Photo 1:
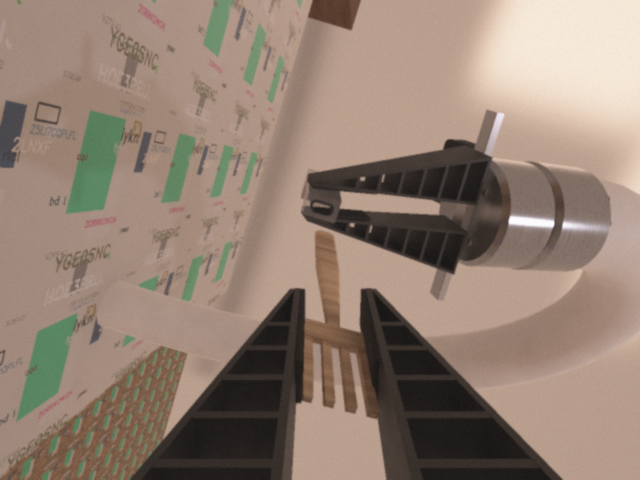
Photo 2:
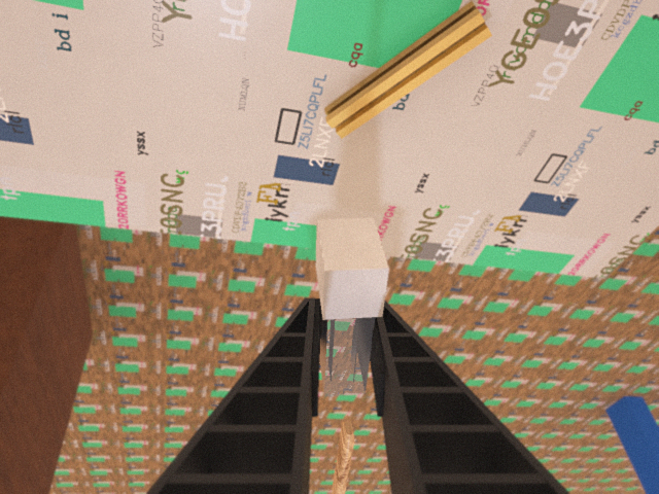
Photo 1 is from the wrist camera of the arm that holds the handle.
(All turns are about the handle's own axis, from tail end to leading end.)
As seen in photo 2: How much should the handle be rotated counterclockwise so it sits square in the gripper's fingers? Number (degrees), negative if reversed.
-17
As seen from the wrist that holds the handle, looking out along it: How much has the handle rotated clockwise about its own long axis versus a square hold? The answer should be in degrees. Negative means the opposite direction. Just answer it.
17
